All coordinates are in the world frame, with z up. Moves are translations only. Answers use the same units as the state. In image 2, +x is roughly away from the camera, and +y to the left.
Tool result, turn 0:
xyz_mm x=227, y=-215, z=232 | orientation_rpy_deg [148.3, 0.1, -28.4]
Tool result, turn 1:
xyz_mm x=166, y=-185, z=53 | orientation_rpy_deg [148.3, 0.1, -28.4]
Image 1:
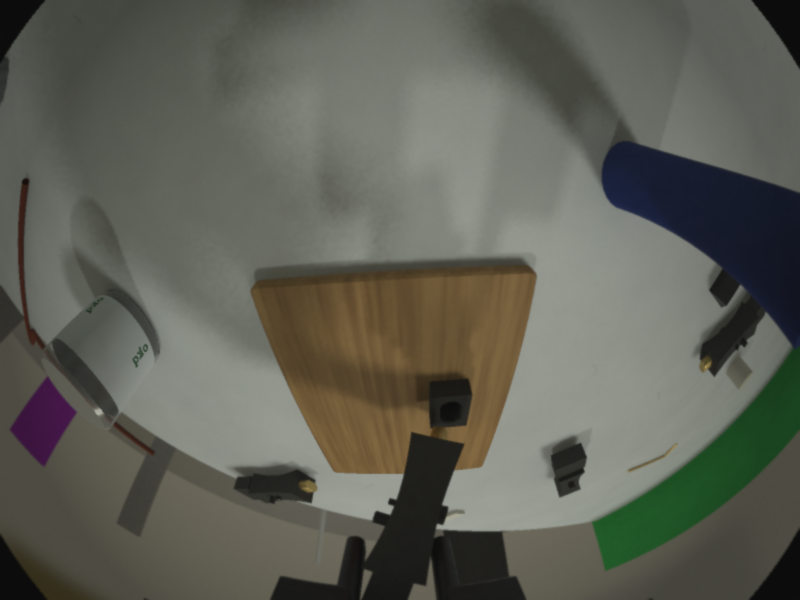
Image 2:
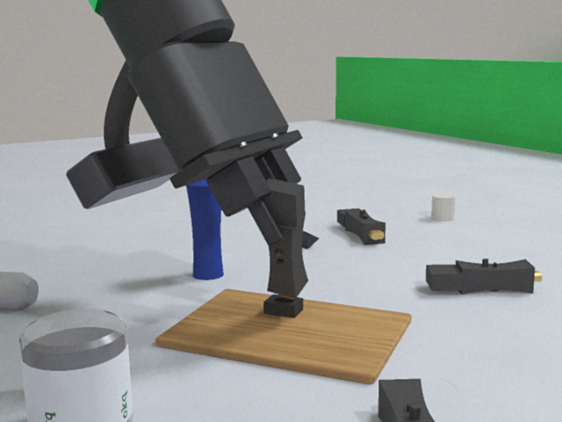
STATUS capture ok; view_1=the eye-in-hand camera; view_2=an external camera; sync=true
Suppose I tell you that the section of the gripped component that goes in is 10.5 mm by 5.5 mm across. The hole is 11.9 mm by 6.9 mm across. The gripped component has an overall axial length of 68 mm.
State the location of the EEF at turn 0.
x=227, y=-215, z=232
